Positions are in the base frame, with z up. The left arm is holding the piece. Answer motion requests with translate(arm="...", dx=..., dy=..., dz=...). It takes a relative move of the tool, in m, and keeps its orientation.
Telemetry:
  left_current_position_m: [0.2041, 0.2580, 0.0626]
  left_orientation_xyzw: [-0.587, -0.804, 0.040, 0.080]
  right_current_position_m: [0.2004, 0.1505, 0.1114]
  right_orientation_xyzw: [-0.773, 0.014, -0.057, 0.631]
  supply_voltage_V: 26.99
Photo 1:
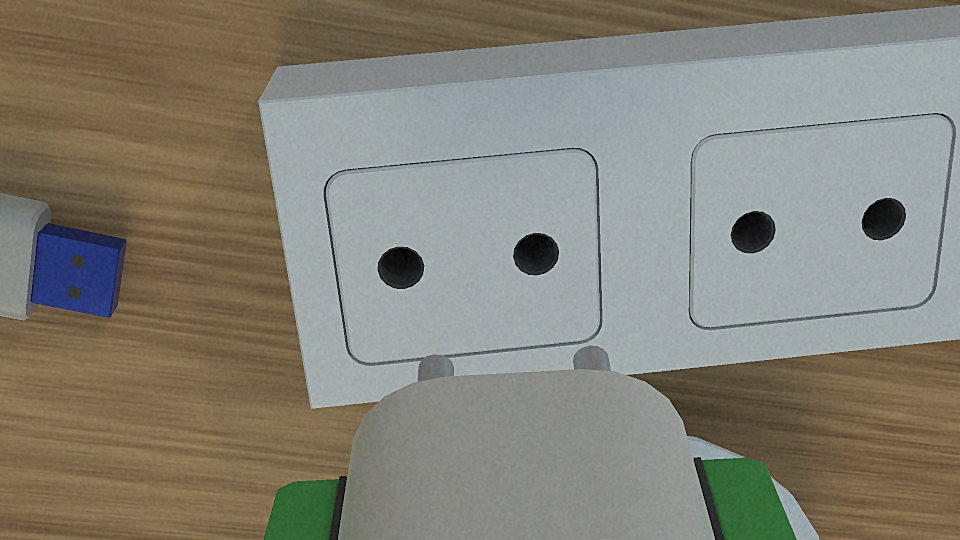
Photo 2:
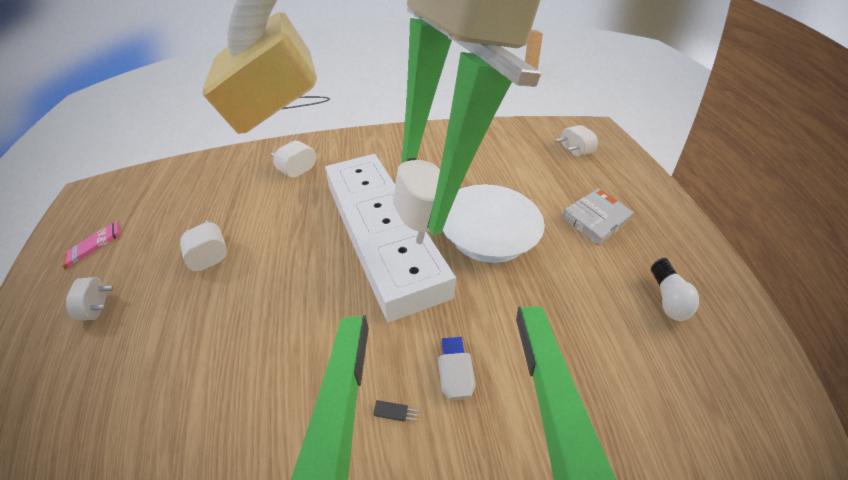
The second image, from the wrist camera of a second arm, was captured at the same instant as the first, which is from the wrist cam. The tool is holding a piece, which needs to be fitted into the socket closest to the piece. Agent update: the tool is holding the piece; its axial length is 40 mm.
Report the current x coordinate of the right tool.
0.2004
